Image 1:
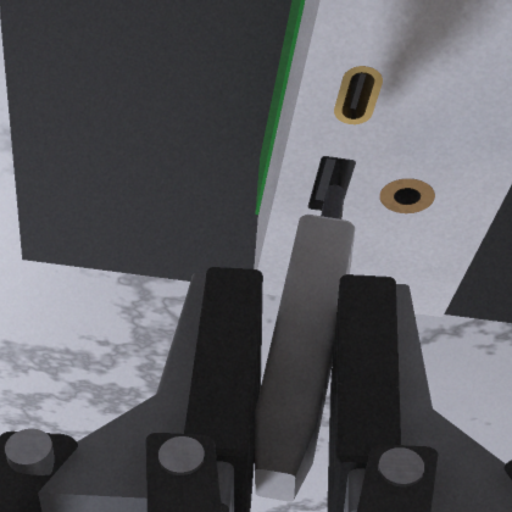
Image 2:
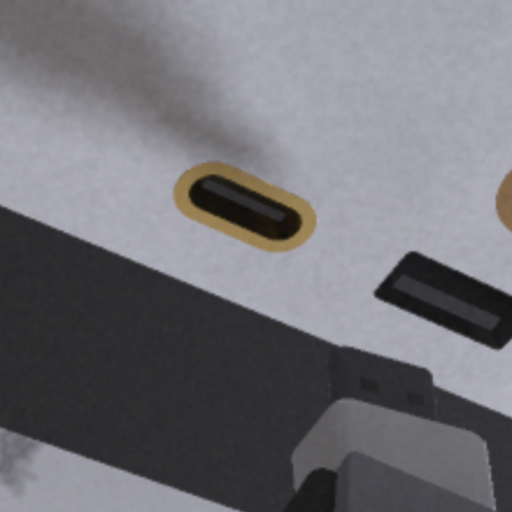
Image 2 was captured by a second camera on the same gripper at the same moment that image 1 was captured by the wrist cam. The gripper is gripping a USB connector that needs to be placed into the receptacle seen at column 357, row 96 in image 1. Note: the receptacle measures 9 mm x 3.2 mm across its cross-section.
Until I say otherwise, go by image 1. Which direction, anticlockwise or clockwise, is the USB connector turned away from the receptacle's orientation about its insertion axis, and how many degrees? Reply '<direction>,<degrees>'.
anticlockwise,8

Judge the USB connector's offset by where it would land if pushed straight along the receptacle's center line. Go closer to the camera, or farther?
Closer.

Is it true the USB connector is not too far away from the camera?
No

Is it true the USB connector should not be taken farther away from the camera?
Yes

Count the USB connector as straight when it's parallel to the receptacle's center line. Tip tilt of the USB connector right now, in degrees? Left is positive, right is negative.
-8°

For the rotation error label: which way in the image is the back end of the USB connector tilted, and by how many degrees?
Left, 8°

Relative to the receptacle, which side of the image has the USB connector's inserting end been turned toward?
Right

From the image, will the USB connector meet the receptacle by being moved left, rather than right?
No

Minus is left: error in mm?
-2.7 mm
